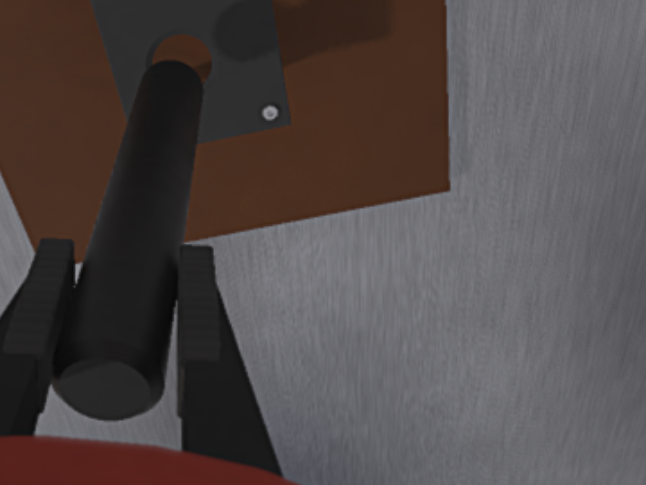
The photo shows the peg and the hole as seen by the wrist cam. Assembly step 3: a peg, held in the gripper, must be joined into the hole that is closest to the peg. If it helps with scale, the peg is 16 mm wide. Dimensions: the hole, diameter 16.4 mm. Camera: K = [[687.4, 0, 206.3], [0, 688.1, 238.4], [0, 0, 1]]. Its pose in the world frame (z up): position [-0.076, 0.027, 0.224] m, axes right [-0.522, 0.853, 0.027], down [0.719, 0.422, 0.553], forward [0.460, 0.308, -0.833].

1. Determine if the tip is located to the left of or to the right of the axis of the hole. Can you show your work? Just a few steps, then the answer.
Tip at x=172, y=87, hole at x=182, y=65
Gap along the axis ≈ 17.1 mm
Pushed straight in, it lands at x=173, y=64
Its miss has a component of 9.3 px to the left
Scale that way ≈ 3.68 px/mm
Offset = 9.3 / 3.68 = 2.5 mm
So: Left

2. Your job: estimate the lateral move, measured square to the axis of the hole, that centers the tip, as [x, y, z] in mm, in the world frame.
[-1.0, 2.4, 0.0]

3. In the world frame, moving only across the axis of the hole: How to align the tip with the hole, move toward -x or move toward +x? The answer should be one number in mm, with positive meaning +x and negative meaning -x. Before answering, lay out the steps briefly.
Move to the right ≈ 2.5 mm, along [-0.48, 0.88, 0.00]
Move away from the viewer ≈ 0.3 mm, along [0.88, 0.48, 0.00]
x: 2.5 × -0.48 + 0.3 × 0.88 = -0.9 mm
So: -0.9

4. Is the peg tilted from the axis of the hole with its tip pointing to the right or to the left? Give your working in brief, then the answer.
Tip at x=172, y=87
50 mm back along its center line: x=148, y=194
If it were straight, that would be at x=168, y=184
The difference has a component of 19.9 px to the left
At about 5.23 px/mm, that's 19.9 / 5.23 = 3.8 mm
Its rear end leans asin(3.8 / 50) = 4° that way, so its tip points to the right
So: Right

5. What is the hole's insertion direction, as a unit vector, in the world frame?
[0.00, 0.00, -1.00]

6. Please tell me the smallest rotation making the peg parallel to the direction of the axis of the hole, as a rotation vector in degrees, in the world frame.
[-3, -4, 0]

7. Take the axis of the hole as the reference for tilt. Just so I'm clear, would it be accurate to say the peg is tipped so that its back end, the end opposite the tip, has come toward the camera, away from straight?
No
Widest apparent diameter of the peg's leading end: 49 px
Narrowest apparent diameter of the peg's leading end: 45 px
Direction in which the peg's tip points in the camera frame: [0.05, -0.59, 0.81]
